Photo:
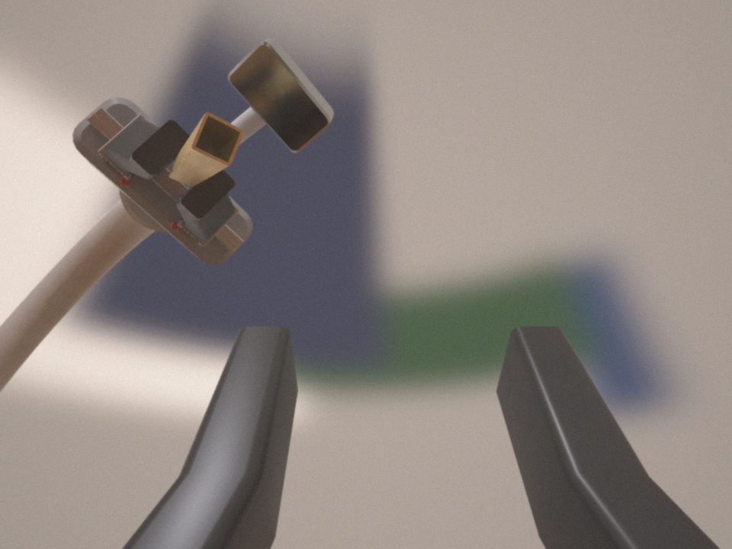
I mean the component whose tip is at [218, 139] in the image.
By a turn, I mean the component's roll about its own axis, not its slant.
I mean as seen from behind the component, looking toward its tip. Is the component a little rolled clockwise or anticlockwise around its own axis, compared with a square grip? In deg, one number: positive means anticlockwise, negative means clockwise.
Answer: -21.7

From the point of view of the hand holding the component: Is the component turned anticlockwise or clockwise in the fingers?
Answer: clockwise

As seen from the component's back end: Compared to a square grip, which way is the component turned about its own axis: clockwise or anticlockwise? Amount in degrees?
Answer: clockwise, 21.7 degrees

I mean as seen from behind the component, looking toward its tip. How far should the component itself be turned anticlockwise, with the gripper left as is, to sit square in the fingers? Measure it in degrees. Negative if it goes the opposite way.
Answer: 21.7
